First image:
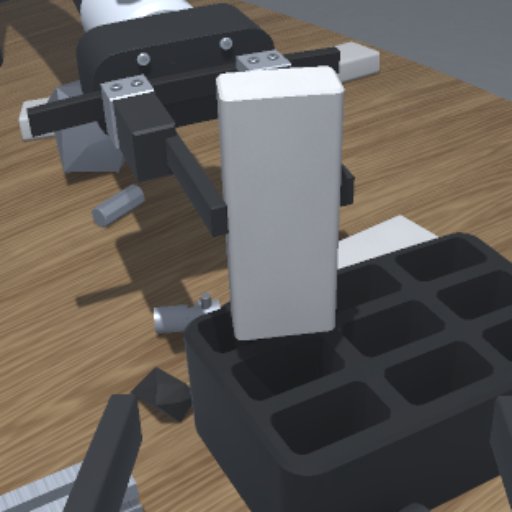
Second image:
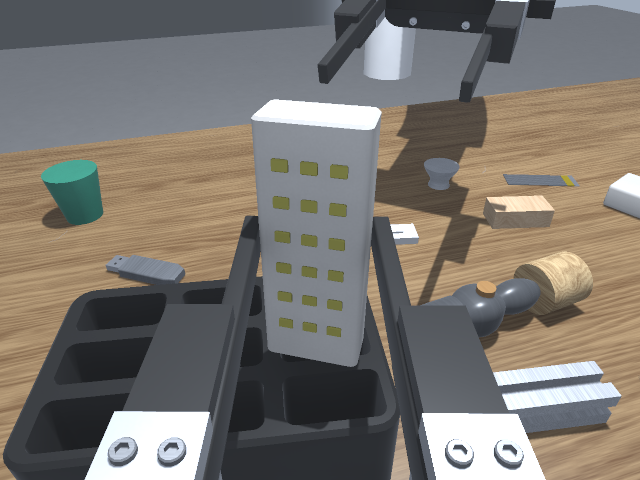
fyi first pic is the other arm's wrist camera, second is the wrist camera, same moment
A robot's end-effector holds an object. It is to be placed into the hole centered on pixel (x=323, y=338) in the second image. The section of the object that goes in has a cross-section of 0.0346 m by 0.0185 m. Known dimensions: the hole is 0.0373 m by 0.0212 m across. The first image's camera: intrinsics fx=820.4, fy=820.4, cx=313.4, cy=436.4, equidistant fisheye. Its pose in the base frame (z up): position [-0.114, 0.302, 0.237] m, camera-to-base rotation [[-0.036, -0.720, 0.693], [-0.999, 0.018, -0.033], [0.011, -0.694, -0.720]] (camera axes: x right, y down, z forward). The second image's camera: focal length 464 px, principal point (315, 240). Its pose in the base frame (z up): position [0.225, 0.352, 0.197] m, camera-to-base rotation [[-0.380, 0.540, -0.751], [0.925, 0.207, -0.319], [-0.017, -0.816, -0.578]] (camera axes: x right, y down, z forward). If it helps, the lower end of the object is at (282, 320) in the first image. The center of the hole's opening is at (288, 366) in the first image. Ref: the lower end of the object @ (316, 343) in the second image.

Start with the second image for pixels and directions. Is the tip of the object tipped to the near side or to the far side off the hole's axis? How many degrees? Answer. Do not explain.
3 degrees to the near side
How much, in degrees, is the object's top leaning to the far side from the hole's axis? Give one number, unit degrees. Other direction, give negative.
3
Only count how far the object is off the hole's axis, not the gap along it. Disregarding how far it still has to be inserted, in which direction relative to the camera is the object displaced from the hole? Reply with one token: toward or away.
toward
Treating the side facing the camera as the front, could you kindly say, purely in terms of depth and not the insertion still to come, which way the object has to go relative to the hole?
Toward the back
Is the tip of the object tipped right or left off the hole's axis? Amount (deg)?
1 degree left
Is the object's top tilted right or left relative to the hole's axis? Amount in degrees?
1 degree right
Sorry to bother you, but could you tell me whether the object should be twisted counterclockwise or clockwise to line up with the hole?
Counterclockwise
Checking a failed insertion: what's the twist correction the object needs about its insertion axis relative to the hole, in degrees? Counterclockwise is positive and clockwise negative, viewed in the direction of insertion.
21°
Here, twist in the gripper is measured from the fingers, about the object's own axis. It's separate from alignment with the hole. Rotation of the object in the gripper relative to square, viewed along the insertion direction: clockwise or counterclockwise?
Clockwise
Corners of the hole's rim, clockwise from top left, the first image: (226, 367), (318, 333), (350, 366), (254, 403)
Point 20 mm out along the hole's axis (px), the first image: (287, 321)
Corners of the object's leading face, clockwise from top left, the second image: (282, 321), (361, 336), (354, 367), (269, 350)
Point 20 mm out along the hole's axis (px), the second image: (323, 303)
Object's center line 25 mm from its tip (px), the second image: (316, 292)
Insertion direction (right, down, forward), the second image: [0.02, 0.82, 0.58]
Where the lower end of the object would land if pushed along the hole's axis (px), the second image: (316, 361)
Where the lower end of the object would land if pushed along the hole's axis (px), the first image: (282, 343)
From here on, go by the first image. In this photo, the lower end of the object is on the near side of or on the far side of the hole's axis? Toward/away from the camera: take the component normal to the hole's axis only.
Far side
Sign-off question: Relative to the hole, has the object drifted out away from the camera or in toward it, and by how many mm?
Out away from the camera, 12.4 mm
